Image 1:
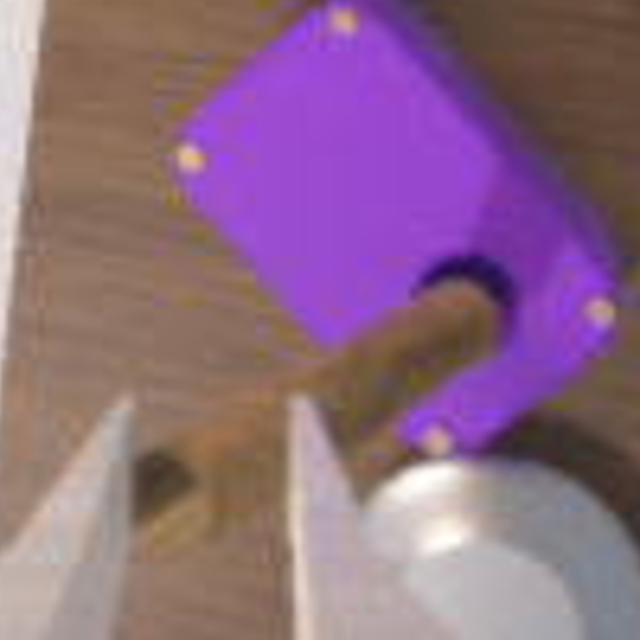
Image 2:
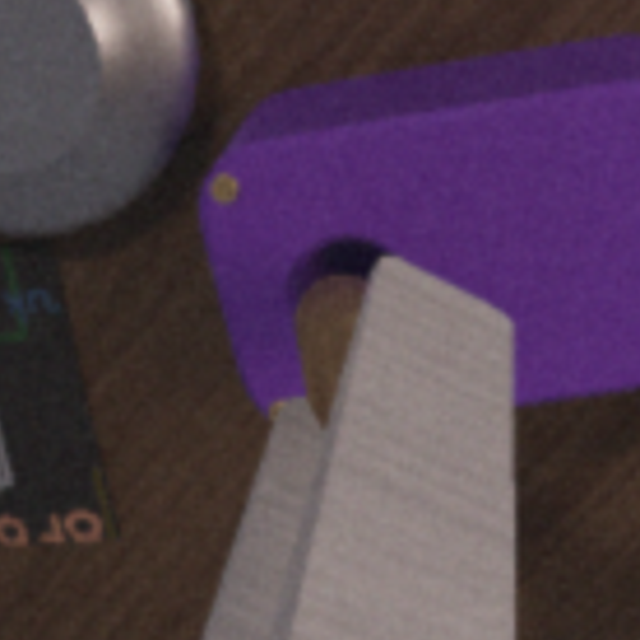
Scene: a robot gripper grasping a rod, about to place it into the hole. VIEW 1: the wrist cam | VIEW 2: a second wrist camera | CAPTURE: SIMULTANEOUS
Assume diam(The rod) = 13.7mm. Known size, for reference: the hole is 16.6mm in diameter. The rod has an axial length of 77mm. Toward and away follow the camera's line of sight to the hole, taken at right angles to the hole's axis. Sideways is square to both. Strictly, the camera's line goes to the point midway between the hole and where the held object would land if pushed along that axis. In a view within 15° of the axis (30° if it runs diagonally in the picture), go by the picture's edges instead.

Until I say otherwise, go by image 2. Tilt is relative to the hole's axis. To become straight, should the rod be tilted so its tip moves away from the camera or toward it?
It should be tilted so its tip moves toward the camera.
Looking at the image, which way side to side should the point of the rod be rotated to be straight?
Right
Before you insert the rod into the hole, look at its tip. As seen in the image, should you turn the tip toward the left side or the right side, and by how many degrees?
The right side, 4 degrees
